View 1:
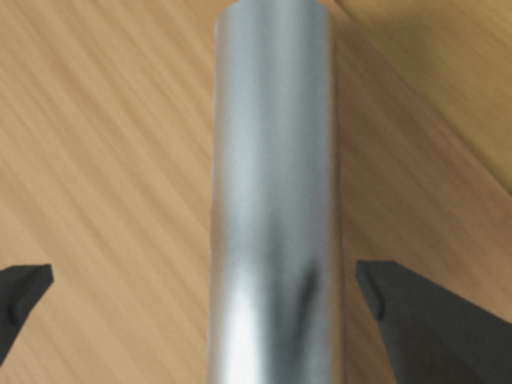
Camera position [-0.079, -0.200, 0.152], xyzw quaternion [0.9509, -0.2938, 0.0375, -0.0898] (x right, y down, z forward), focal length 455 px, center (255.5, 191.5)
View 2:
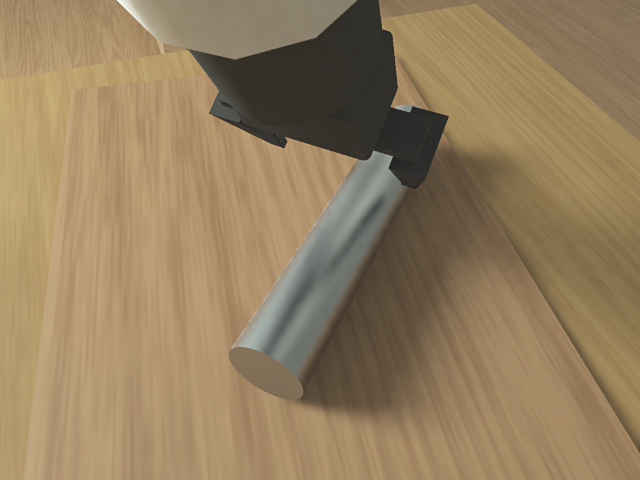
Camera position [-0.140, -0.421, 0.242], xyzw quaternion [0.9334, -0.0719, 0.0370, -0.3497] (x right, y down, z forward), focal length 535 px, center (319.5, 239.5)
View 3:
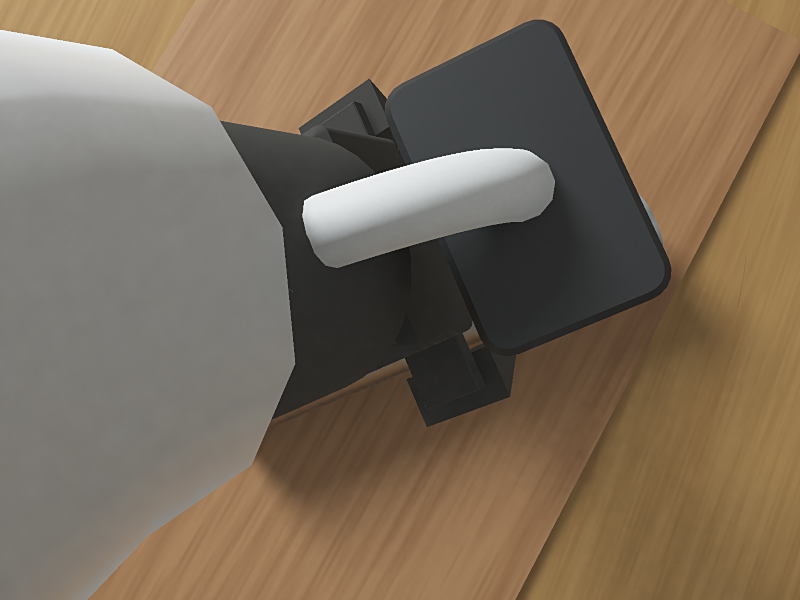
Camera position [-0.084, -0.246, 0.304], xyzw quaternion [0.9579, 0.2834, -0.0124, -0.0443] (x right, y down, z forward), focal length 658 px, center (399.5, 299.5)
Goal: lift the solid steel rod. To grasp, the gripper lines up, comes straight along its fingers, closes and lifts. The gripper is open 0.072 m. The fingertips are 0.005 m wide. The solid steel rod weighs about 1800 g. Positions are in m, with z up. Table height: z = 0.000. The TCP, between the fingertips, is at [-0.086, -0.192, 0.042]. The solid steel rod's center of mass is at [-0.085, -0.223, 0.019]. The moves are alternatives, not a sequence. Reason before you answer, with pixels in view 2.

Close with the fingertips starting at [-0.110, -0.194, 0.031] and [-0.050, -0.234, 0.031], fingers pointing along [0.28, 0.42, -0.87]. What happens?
Open fingertips: [302, 181] and [421, 220]
Their height above the table: 0.031 m
Way in: clear.
The fingers overlap it by 0.009 m from their tips.
They meet a corner or a slope.
That's too steep for friction to hold.
Answer: It slips out of the fingers as they lift.

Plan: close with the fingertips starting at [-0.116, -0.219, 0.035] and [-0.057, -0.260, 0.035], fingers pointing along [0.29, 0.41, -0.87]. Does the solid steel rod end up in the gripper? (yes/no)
Open fingertips: [296, 209] and [423, 255]
Their height above the table: 0.035 m
Way in: clear.
The fingers overlap it by 0.005 m from their tips.
They meet a corner or a slope.
That's too steep for friction to hold.
Answer: no
